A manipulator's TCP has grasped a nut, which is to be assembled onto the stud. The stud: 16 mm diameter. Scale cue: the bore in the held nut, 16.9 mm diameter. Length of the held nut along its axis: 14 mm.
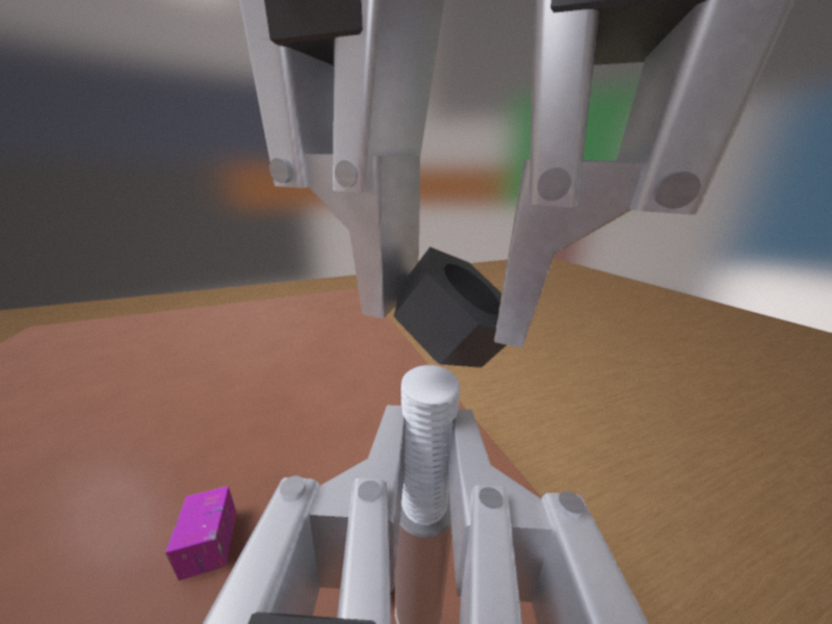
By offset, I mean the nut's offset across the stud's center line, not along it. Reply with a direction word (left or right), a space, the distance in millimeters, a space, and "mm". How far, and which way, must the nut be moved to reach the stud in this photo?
left 1 mm

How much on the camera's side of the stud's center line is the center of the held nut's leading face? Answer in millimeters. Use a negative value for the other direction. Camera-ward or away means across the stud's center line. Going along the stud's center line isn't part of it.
-4

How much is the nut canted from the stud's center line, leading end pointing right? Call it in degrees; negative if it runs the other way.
-33

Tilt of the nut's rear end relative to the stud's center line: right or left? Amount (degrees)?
33° right

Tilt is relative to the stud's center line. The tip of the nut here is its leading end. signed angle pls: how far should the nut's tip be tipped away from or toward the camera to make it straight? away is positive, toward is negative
-5°

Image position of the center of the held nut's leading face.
[439, 325]

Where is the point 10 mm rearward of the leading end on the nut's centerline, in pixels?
[463, 298]

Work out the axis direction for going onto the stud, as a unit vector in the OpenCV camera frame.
[-0.02, 0.89, 0.46]

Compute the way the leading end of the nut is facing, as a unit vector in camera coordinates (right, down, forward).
[-0.55, 0.67, 0.50]

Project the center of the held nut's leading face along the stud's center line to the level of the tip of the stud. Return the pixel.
[436, 372]
